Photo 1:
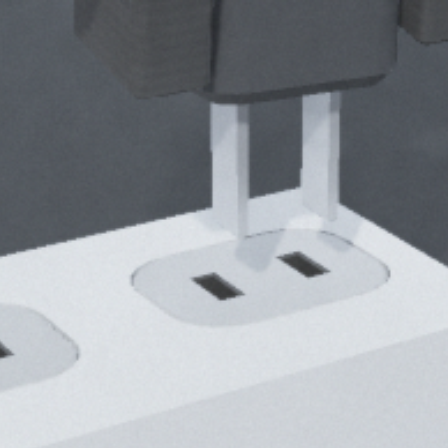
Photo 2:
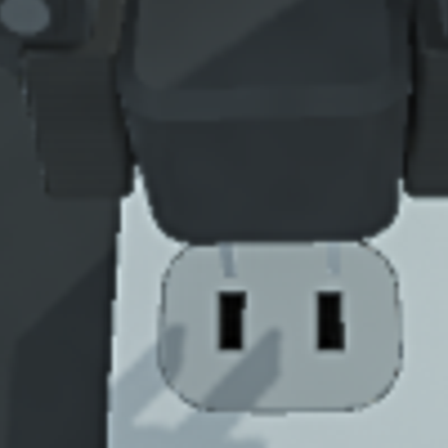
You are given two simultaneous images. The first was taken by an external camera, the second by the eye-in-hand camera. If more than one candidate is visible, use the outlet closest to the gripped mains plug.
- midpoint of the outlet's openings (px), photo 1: (261, 275)
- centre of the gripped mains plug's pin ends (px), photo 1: (275, 222)
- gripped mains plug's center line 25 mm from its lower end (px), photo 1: (276, 21)
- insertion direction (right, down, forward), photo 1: [-0.02, 0.85, 0.53]
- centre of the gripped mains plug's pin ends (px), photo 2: (282, 255)
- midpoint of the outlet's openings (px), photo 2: (280, 321)
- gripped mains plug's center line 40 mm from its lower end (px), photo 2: (265, 64)
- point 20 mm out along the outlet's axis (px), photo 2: (281, 253)
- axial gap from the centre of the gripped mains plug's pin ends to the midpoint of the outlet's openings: 9.1 mm
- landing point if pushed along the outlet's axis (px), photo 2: (281, 285)
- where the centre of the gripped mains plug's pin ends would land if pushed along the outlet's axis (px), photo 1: (279, 288)
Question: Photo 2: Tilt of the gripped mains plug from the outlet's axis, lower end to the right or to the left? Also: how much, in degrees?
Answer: right, 3 degrees
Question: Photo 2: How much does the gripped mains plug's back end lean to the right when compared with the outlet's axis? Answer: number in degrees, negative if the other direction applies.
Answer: -3
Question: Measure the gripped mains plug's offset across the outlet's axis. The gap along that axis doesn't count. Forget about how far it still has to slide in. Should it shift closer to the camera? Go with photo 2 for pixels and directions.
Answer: Yes
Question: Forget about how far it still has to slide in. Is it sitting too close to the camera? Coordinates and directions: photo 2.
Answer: No
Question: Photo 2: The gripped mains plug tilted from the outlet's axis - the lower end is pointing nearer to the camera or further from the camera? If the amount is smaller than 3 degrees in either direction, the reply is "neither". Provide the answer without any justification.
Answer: neither
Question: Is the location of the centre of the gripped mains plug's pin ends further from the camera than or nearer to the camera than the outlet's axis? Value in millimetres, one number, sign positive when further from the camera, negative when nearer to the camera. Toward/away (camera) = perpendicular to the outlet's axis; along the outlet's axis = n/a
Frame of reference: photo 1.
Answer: -4.5
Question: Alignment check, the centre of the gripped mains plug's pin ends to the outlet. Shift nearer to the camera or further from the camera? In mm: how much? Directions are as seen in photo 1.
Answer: further, 4.5 mm
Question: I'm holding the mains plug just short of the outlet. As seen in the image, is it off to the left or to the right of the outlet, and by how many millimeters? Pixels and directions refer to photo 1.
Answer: To the right, 2.2 mm
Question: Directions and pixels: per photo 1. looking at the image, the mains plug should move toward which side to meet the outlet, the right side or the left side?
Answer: the left side
